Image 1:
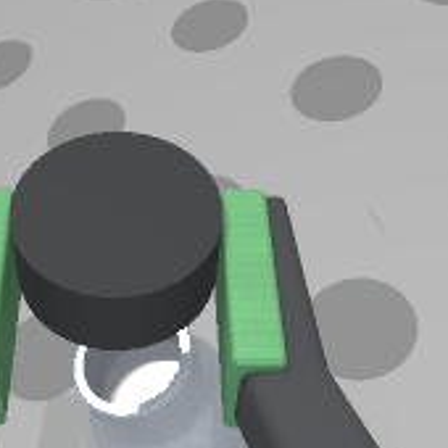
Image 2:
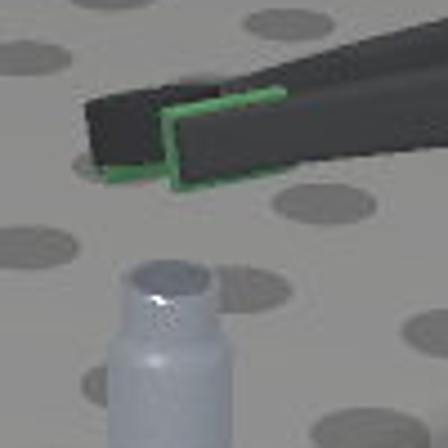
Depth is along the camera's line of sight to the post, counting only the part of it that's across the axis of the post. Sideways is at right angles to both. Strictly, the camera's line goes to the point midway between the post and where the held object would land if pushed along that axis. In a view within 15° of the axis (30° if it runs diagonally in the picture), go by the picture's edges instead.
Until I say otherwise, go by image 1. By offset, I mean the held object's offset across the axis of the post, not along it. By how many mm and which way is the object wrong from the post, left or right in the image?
5.1 mm right
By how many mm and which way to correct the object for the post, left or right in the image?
5.1 mm left
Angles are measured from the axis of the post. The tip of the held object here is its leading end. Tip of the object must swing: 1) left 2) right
2
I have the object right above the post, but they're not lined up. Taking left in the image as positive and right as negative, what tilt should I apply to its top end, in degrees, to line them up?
17°
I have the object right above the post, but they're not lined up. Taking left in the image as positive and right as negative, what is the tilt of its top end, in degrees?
-17°
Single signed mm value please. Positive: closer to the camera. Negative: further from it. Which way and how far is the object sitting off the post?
3.0
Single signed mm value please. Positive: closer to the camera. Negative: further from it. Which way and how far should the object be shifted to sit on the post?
-3.0
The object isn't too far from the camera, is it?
No, it isn't.
